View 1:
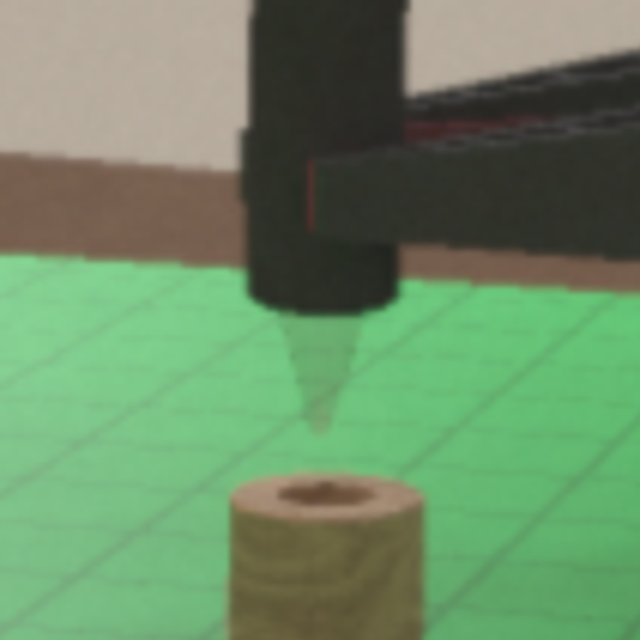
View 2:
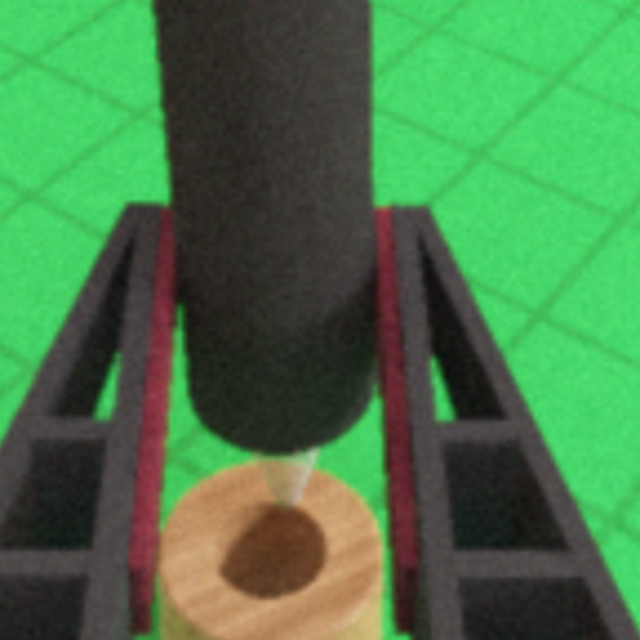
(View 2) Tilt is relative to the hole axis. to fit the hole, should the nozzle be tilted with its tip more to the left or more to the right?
left
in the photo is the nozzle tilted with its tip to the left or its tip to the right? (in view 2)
right
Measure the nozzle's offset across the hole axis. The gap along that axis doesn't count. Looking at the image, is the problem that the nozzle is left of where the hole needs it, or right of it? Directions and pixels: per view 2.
It's right of it.
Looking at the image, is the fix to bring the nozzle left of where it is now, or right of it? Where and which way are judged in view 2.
The fix is to bring it left.
